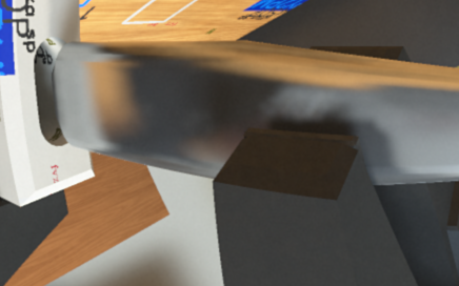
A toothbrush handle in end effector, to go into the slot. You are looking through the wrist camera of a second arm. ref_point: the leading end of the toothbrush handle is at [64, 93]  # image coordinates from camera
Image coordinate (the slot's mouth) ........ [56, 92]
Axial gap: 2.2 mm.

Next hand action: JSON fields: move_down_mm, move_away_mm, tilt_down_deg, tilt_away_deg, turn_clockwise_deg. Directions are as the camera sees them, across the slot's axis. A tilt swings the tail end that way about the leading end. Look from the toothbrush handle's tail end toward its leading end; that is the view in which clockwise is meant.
{"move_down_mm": 0.0, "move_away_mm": 0.0, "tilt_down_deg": 0, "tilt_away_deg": 4, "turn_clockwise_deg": 0}
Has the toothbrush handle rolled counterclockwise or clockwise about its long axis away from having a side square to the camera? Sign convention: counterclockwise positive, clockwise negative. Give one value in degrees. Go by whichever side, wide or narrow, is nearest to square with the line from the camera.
+14
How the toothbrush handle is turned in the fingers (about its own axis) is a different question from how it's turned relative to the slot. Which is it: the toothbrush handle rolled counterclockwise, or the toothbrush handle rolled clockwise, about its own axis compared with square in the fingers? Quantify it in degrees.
Clockwise, 25 degrees
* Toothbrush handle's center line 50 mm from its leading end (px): [355, 121]
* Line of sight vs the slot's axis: 36 degrees
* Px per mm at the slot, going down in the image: 6.3
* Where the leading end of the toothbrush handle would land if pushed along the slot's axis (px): [56, 92]
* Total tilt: 4 degrees
